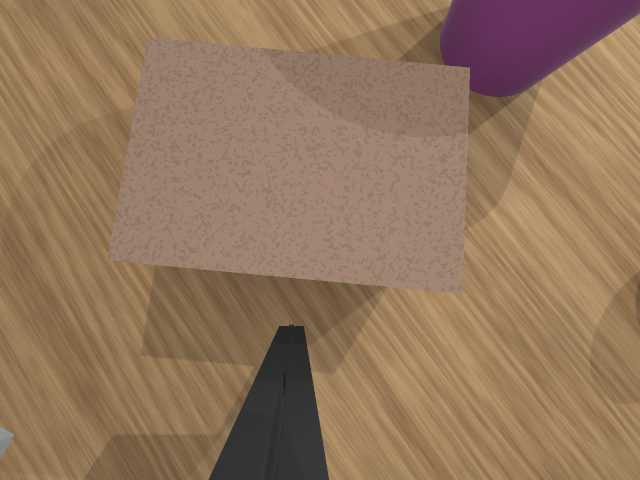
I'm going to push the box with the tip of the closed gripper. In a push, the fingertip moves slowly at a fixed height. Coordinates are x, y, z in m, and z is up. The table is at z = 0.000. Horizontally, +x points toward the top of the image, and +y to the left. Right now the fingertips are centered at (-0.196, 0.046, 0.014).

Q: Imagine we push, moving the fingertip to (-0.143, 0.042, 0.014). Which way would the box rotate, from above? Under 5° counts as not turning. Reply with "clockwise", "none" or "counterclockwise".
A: none
